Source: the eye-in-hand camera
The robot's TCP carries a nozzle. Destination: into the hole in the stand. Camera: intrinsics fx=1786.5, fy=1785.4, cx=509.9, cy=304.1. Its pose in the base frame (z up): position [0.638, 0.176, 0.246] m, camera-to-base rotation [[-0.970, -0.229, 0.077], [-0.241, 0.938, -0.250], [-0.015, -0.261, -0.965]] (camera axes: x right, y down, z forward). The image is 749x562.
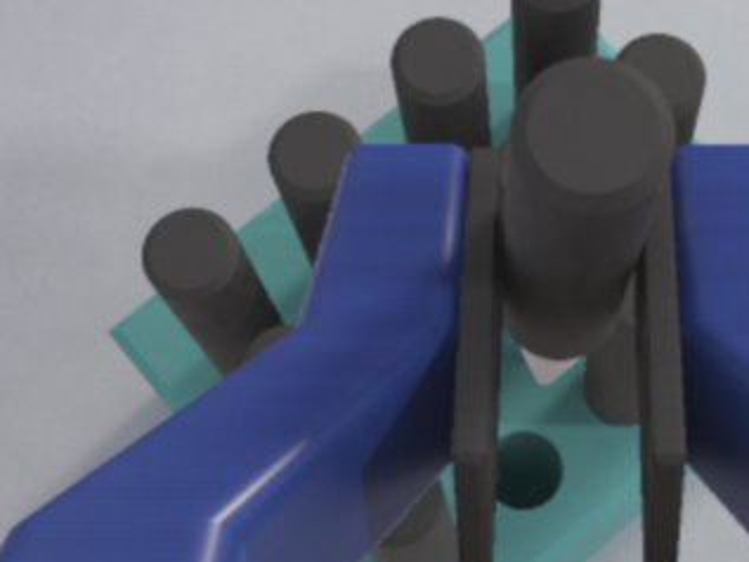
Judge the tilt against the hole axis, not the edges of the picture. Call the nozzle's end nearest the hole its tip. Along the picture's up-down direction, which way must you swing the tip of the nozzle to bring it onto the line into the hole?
Downward
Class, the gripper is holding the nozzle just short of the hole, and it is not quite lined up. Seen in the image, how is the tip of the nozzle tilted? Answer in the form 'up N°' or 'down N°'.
up 2.0°
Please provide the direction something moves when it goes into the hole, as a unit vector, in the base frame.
[0.00, 0.00, -1.00]
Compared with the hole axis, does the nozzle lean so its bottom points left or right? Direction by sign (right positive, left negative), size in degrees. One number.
-1.9
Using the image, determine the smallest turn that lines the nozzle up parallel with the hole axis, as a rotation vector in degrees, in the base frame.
[1, 2, 0]
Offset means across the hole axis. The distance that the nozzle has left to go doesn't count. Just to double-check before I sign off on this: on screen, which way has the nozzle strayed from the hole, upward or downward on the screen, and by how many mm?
Upward, 2.6 mm
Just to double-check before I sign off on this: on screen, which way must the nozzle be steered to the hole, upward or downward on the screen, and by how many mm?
Downward, 2.6 mm
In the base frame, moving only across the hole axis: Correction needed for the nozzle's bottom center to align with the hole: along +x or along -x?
+x
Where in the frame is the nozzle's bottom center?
(544, 376)
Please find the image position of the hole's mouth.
(523, 470)
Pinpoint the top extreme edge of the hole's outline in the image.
(523, 430)
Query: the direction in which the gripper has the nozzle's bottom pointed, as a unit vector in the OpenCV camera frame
[-0.02, 0.23, 0.97]
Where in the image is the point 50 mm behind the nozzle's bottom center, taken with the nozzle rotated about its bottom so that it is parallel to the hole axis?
(547, 222)
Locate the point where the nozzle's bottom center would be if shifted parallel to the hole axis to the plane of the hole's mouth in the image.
(543, 449)
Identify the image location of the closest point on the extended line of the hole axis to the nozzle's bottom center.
(520, 402)
